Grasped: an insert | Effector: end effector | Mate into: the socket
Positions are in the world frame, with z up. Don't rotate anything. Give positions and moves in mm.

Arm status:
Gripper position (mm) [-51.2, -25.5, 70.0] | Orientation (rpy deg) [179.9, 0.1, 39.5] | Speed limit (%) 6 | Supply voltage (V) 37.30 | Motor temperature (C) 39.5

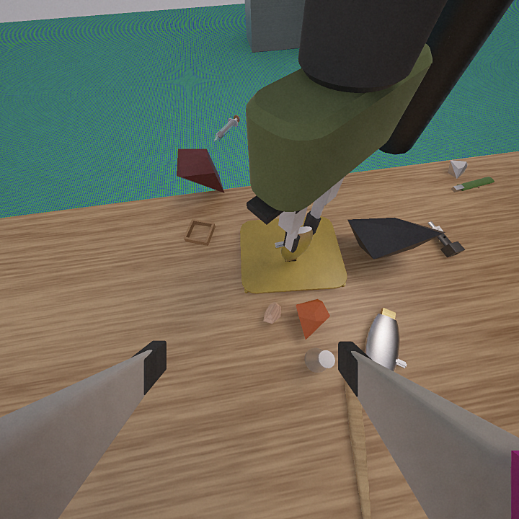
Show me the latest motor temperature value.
39.5 C
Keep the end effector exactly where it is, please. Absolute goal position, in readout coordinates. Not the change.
[-51.2, -25.5, 70.0]
